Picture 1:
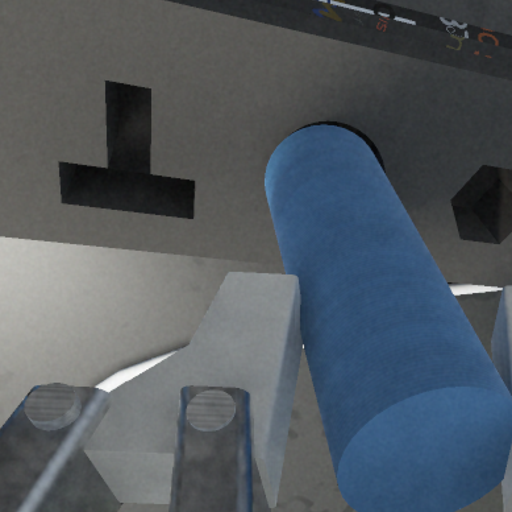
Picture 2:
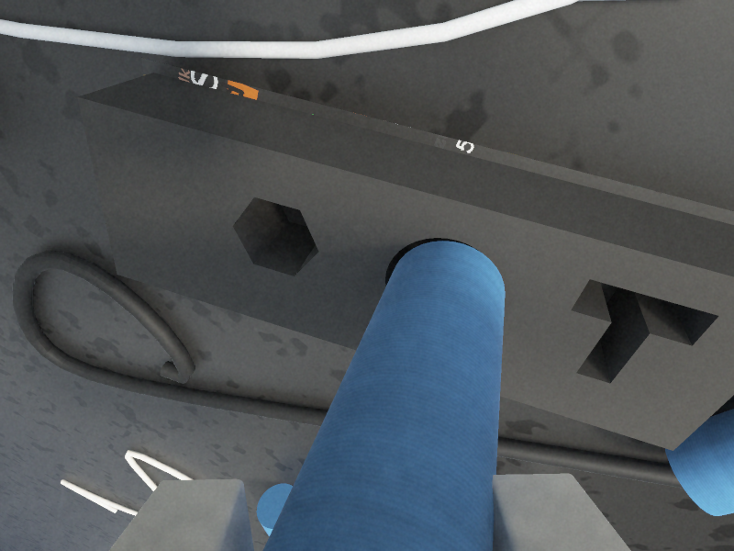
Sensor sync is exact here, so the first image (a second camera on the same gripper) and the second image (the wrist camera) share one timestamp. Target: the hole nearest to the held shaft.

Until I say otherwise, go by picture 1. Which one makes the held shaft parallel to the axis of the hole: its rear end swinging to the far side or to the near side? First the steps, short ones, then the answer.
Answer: If it were straight, the held shaft would be seen about 22° from end-on
It's seen about 26° from end-on
Its rear end leans 26 - 22 = 4° to the far side, so its leading end points to the near side
Final answer: near side
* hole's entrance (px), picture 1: [328, 181]
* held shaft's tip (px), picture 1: [323, 183]
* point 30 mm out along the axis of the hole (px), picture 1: [360, 260]
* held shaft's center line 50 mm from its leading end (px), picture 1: [395, 362]
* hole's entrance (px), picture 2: [441, 287]
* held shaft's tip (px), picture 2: [446, 291]
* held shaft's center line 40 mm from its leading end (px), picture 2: [395, 491]
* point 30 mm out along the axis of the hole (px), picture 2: [412, 423]
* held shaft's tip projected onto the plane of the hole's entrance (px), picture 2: [446, 288]
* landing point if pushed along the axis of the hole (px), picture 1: [322, 181]
